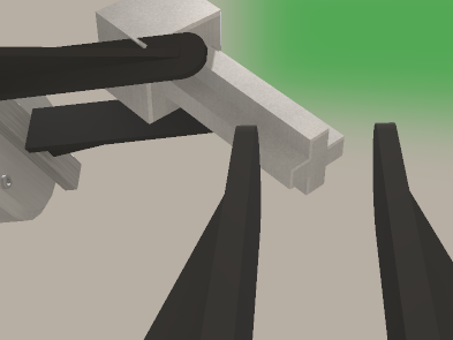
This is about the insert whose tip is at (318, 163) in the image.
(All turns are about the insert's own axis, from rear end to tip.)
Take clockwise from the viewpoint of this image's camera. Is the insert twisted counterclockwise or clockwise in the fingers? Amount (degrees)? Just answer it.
26° clockwise
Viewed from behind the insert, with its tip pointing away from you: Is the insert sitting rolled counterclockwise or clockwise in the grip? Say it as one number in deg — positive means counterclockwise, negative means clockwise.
+26
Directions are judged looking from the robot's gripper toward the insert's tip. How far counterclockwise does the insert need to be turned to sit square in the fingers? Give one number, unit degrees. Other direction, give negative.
-26
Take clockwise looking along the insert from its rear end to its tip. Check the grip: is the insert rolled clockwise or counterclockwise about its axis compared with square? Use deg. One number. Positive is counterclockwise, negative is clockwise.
+26
